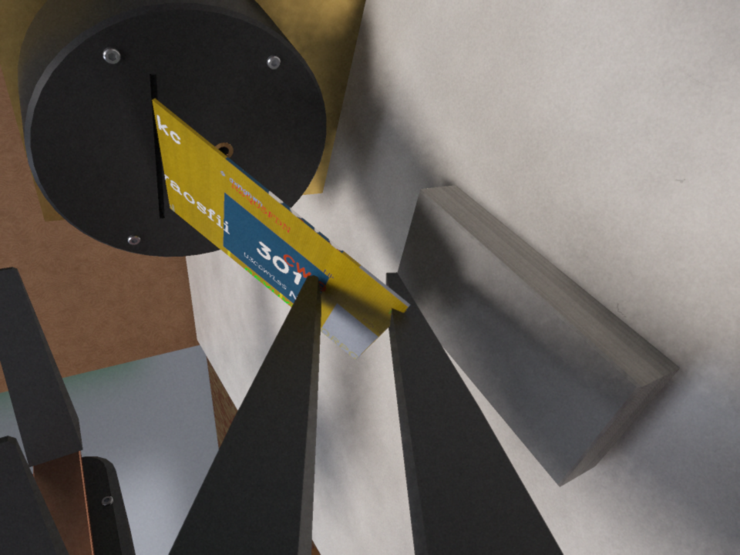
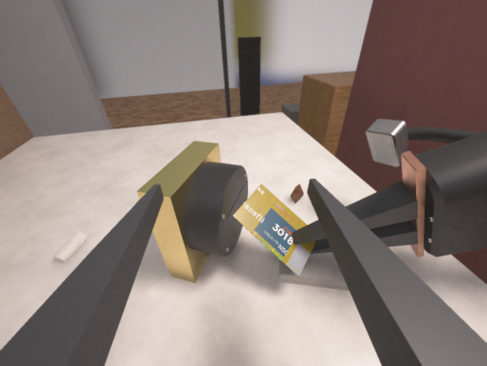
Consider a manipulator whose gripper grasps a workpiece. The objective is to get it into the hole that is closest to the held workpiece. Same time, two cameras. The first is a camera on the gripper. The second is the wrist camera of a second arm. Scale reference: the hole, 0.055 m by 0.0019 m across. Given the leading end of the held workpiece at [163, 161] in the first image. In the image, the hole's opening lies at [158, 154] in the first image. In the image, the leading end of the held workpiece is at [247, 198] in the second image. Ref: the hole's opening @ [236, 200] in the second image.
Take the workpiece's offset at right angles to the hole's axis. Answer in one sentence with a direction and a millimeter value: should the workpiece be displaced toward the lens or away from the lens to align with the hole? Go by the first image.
It should be displaced 5.3 mm away from the lens.
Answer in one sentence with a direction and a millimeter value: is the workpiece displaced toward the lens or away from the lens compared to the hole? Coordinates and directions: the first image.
It is displaced 5.3 mm toward the lens.
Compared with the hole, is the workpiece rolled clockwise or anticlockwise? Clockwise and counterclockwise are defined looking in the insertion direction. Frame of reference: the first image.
Anticlockwise
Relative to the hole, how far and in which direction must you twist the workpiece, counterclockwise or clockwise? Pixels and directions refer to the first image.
Twist it 12° clockwise.
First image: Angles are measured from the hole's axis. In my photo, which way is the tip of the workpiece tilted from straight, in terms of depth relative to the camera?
Toward the camera
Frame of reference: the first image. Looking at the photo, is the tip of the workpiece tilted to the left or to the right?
To the left.
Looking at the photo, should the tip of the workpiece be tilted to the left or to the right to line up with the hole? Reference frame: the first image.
To the right.
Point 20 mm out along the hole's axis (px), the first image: [172, 191]
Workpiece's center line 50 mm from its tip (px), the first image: [287, 262]
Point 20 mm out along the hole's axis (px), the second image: [254, 203]
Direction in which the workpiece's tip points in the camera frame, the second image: [-0.74, -0.67, 0.06]
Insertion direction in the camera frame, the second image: [-0.96, -0.14, 0.25]
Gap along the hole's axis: 11.5 mm
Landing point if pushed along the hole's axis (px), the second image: [237, 196]
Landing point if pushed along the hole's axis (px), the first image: [155, 140]
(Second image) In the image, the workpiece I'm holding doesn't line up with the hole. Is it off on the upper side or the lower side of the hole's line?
upper
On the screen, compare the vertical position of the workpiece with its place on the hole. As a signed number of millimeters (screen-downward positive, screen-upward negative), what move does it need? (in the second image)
+3.9 mm
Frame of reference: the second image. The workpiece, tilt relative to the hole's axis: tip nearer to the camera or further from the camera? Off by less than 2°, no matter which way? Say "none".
Nearer
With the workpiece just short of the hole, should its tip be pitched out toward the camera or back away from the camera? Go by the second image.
Back away from the camera
